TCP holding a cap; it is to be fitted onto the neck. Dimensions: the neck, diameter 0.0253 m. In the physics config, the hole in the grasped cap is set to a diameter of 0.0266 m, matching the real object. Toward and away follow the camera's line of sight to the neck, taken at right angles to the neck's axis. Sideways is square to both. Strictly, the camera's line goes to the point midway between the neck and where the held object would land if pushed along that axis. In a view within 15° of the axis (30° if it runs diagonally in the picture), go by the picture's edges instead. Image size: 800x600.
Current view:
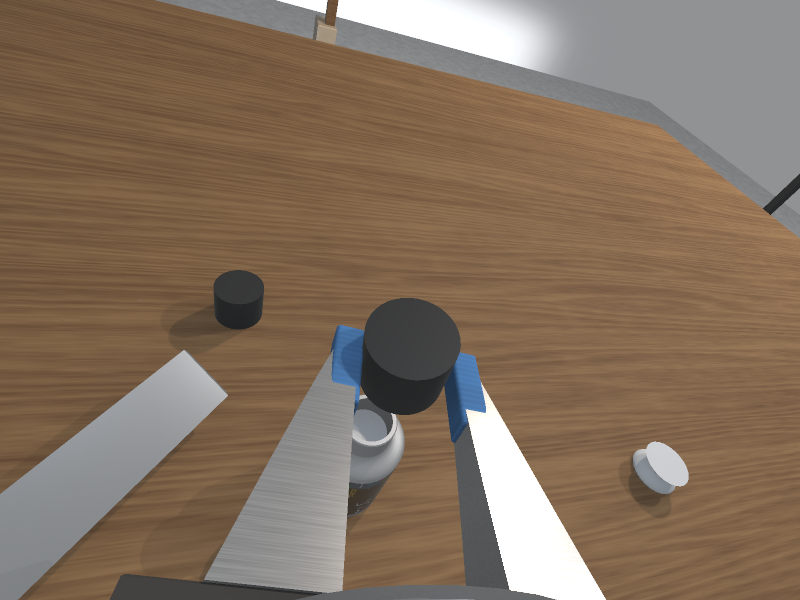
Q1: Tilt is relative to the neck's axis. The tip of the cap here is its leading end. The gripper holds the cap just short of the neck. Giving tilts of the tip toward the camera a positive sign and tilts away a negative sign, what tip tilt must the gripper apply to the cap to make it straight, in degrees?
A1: +8°

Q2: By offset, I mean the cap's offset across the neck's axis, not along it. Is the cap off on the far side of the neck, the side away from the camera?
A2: No

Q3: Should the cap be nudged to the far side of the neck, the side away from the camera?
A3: Yes

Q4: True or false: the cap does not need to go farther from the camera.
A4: False

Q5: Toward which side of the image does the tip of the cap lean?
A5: Right

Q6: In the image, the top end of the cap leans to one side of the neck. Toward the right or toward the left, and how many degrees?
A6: Toward the left, 5°

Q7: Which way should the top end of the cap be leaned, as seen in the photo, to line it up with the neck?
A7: Right

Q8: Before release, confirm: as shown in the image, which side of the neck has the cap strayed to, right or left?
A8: Right

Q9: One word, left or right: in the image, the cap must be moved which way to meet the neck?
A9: left
